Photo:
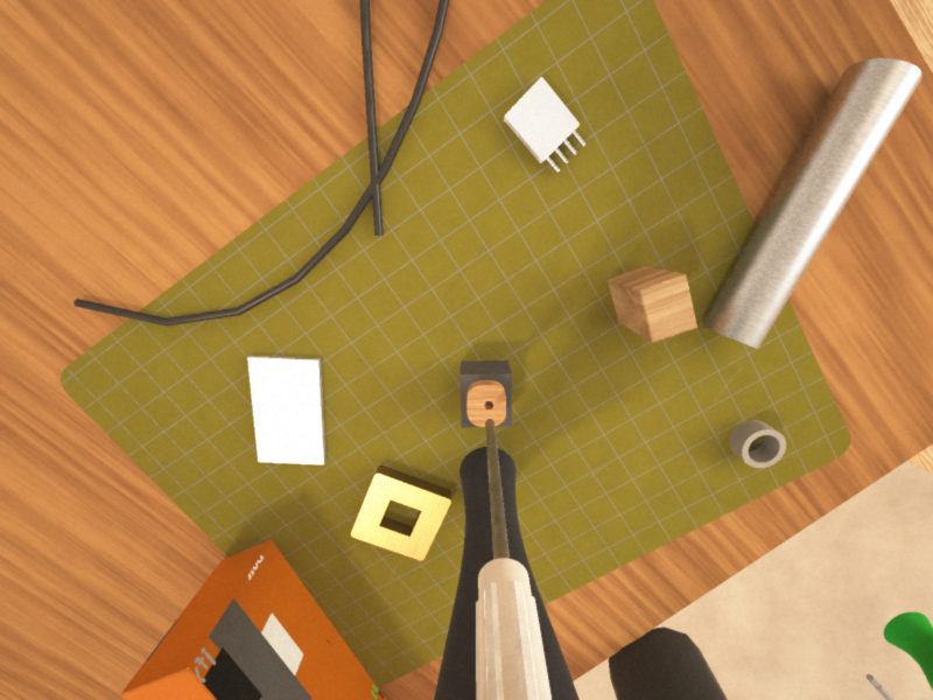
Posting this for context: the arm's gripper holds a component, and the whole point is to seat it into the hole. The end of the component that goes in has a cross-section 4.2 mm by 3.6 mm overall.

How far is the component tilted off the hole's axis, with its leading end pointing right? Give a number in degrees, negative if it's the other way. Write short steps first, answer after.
Leading end at (489, 422)
50 mm back along its center line: (495, 488)
If it were straight, that would be at (497, 489)
The difference has a component of 1.4 px left
At about 3.05 px/mm, that's 1.4 / 3.05 = 0.5 mm
Its back end leans asin(0.5 / 50) = 1° that way, so its leading end points right
Answer: 1
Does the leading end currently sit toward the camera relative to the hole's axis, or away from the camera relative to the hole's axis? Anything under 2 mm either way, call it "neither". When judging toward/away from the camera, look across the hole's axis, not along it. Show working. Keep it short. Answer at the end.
Leading end at (489, 422), hole at (488, 405)
Gap along the axis ≈ 10.2 mm
Pushed straight in, it lands at (488, 412)
Its miss has a component of 7.0 px away from the camera
Scale that way ≈ 1.98 px/mm
Offset = 7.0 / 1.98 = 3.5 mm
Answer: away
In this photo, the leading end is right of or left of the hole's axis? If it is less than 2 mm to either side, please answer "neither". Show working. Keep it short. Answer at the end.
Leading end at (489, 422), hole at (488, 405)
Gap along the axis ≈ 10.2 mm
Pushed straight in, it lands at (488, 412)
Its miss has a component of 0.9 px left
Scale that way ≈ 2.14 px/mm
Offset = 0.9 / 2.14 = 0.4 mm
Answer: neither
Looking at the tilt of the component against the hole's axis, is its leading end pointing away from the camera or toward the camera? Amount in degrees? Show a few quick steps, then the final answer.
If it were straight, the component would be seen about 26° from end-on
It's seen about 26° from end-on
Its back end leans 26 - 26 = 0°
Answer: 0°
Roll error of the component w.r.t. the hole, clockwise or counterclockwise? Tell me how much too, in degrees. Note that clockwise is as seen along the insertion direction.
Can't tell exactly from this view: probably between 16° clockwise and 18° counterclockwise. I'd look again from closer, or from another side.
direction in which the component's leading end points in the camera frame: [0.02, -0.27, 0.96]
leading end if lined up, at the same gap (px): (489, 414)
